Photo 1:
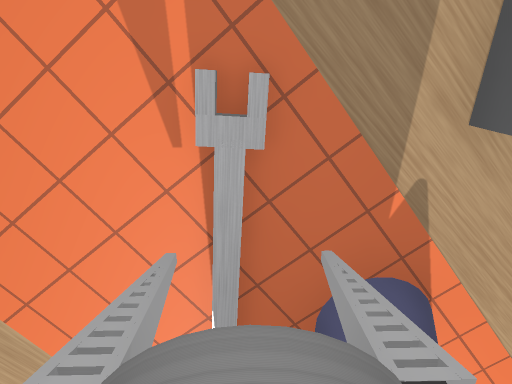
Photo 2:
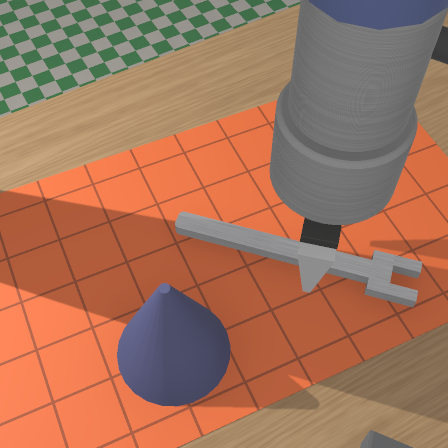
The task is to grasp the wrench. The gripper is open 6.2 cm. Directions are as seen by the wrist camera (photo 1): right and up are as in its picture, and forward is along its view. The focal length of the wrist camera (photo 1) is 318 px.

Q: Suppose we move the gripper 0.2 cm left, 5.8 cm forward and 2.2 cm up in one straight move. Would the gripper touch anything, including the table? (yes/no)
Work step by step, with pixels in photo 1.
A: Path of the gripper's tip: [249, 256] to [248, 201]
Height above the table: 3.7 cm to -2.5 cm
After 3.8 cm, a finger hits the table at [306, 213].
Answer: yes

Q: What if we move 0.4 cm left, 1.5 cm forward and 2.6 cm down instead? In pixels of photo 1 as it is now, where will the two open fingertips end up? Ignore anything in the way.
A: [175, 305] and [306, 303]

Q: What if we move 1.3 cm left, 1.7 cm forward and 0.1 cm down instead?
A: [158, 251] and [286, 249]

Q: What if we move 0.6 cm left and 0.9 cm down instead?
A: [163, 277] and [308, 275]

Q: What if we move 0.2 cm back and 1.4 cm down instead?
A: [174, 292] and [321, 290]

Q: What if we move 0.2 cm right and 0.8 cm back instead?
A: [177, 261] and [330, 259]

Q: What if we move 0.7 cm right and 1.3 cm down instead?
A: [193, 287] and [338, 284]

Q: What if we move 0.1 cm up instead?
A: [176, 254] and [321, 252]
